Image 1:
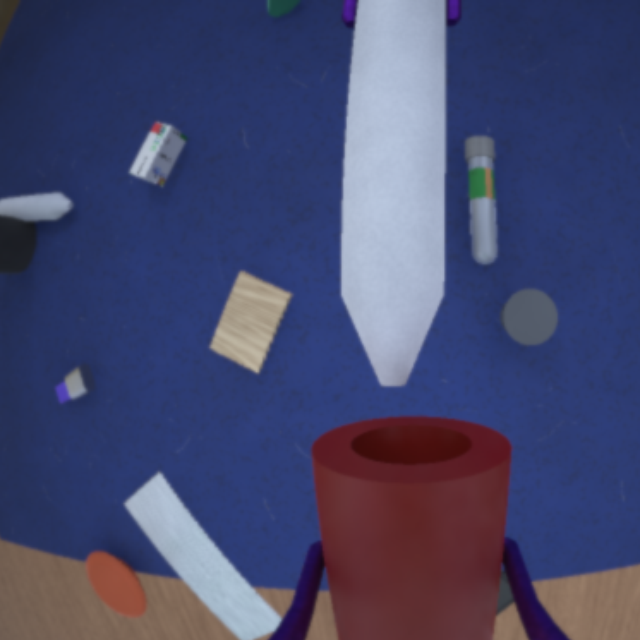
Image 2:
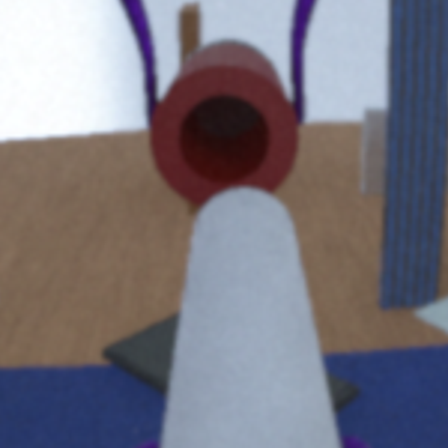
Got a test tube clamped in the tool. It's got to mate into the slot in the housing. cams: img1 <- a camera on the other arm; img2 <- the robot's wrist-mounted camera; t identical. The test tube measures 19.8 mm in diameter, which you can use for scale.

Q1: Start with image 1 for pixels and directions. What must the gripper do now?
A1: Move the test tube 3.2 mm right and 13.9 mm towards the camera. Then push it straight in.
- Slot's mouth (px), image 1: [411, 442]
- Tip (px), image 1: [393, 383]
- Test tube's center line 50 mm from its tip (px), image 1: [395, 140]
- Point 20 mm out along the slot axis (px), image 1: [410, 323]
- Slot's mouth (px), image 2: [224, 139]
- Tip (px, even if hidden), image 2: [243, 207]
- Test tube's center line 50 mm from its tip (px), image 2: [245, 310]
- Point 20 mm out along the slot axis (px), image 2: [222, 162]
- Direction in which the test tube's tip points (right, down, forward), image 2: [-0.04, -0.36, 0.93]
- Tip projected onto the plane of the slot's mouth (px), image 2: [242, 196]
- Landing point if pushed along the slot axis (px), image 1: [393, 420]
